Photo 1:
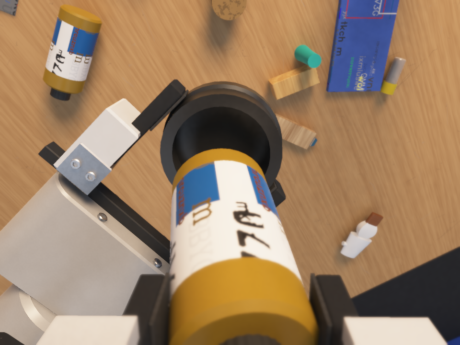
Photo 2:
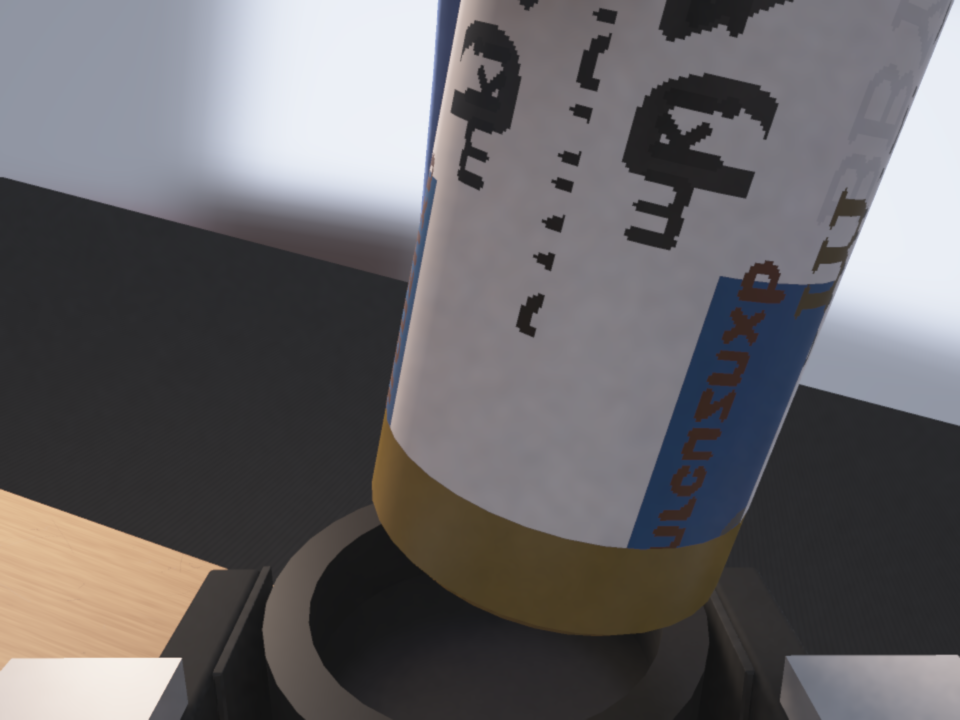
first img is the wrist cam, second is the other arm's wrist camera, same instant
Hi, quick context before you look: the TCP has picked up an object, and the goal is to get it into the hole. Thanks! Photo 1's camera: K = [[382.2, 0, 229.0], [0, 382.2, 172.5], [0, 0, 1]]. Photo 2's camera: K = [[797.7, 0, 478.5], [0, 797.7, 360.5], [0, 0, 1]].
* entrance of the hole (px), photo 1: [221, 155]
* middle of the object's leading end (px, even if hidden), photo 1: [219, 187]
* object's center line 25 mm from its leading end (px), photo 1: [225, 225]
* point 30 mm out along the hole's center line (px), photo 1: [218, 183]
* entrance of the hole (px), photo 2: [485, 597]
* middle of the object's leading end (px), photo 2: [541, 523]
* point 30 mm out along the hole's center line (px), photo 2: [490, 378]
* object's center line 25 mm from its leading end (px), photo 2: [601, 316]
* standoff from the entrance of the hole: 15 mm
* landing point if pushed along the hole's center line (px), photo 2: [536, 632]
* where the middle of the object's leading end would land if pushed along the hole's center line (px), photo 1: [220, 173]
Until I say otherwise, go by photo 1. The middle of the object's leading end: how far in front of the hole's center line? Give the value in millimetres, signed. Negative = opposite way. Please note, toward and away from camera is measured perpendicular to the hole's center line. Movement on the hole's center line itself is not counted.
-9
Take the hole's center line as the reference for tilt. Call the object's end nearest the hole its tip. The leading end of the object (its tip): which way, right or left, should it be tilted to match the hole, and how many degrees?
Right, 8°
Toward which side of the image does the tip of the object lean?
Left
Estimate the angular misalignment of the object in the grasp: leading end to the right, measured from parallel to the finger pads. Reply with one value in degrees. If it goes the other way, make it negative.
-8
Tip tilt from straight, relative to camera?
8° toward the camera.
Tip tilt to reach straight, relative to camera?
8° away from the camera.
